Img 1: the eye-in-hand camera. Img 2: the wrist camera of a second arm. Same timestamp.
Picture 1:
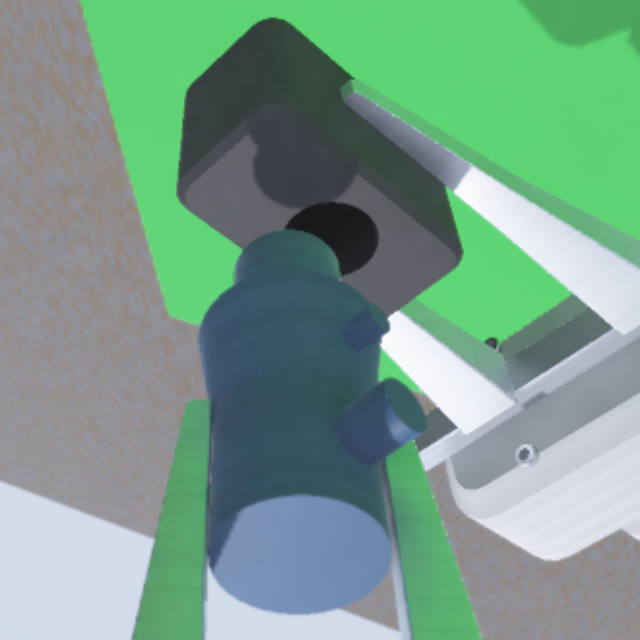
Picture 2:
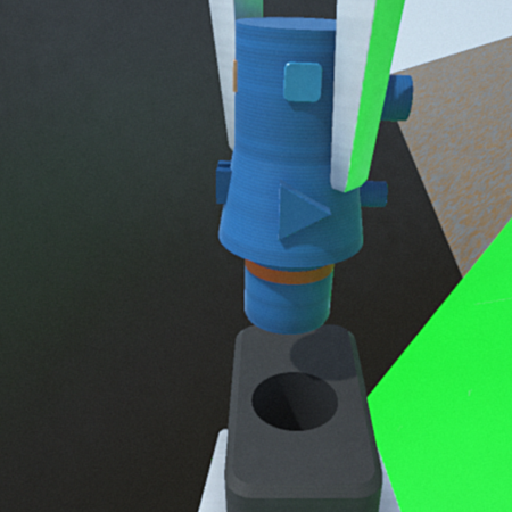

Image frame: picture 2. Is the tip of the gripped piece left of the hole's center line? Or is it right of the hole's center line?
Left
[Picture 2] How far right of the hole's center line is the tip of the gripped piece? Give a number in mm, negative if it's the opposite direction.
-1.8
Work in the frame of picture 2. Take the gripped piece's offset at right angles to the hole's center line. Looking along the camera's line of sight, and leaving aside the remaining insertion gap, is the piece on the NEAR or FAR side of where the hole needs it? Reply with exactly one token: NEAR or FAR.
FAR
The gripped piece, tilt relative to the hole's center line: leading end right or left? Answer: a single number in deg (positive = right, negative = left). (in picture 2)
-2
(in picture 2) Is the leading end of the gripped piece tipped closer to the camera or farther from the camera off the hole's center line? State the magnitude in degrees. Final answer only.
Closer, 3 degrees
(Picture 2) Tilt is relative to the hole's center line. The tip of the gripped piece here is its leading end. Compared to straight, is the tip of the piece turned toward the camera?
Yes
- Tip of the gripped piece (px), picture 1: (286, 270)
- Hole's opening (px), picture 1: (330, 240)
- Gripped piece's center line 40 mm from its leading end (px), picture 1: (296, 496)
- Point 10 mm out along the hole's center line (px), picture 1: (334, 283)
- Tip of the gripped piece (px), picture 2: (286, 312)
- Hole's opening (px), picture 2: (294, 399)
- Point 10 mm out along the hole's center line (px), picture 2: (296, 354)
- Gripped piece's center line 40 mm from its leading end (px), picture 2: (299, 80)
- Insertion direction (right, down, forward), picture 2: [0.00, 0.86, 0.50]
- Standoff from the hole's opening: 12.7 mm
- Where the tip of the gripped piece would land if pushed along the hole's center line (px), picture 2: (285, 368)
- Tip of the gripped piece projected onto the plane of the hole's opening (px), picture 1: (283, 215)
